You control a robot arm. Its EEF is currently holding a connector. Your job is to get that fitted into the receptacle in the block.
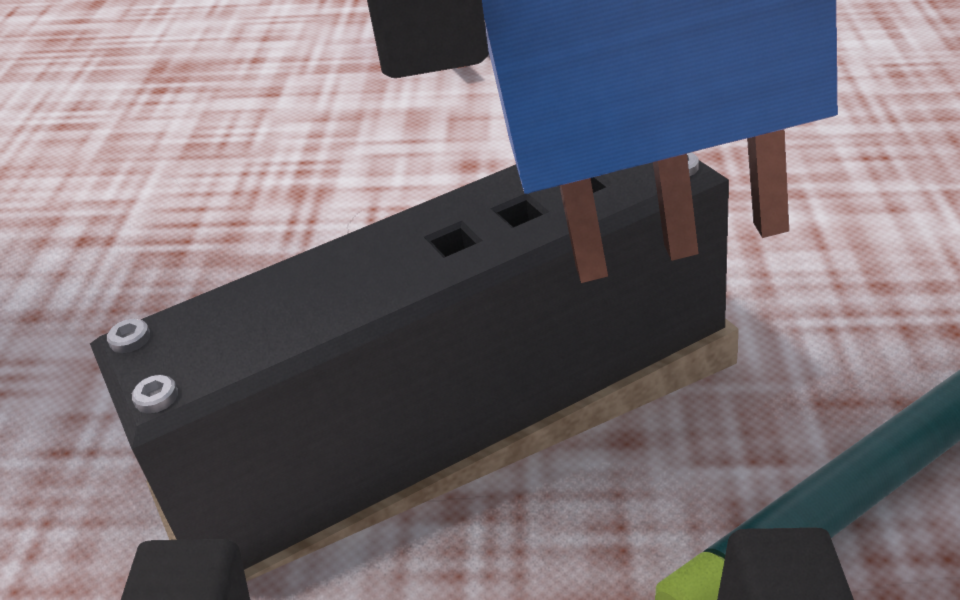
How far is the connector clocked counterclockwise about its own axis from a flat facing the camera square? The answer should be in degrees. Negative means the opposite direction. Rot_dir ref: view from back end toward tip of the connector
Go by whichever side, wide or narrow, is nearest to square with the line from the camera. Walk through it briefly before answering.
Across its tip, its midline runs from (578, 275) to (784, 224)
Square to the camera, that would run from (576, 263) to (789, 235)
So it's rolled about 11° counterclockwise
Answer: +11

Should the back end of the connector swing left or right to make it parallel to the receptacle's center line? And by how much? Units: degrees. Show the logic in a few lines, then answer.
Tip at (681, 249)
30 mm back along its center line: (654, 39)
If it were straight, that would be at (679, 38)
The difference has a component of 24.5 px left
At about 8.97 px/mm, that's 24.5 / 8.97 = 2.7 mm
Its back end leans asin(2.7 / 30) = 5° that way, so its tip points right
Answer: 5 degrees right

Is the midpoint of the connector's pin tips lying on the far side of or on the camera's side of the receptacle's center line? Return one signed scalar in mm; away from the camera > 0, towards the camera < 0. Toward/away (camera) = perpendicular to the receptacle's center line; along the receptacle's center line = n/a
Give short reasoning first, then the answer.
Tip at (681, 249), receptacle at (519, 210)
Gap along the axis ≈ 9.2 mm
Pushed straight in, it lands at (681, 303)
Its miss has a component of 105.1 px towards the camera
Scale that way ≈ 4.13 px/mm
Offset = 105.1 / 4.13 = 25.4 mm
Answer: -25.4

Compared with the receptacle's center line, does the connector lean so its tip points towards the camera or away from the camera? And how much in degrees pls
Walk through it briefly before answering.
If it were straight, the connector would be seen about 53° from end-on
It's seen about 54° from end-on
Its back end leans 54 - 53 = 1° away from the camera, so its tip points towards the camera
Answer: 1 degree towards

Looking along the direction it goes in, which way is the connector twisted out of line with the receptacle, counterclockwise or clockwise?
It's twisted 22° clockwise out of line.

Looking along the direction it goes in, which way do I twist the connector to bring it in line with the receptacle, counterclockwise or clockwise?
Twist it 22° counterclockwise.
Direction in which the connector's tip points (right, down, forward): [0.22, 0.77, 0.60]
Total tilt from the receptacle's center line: 5 degrees
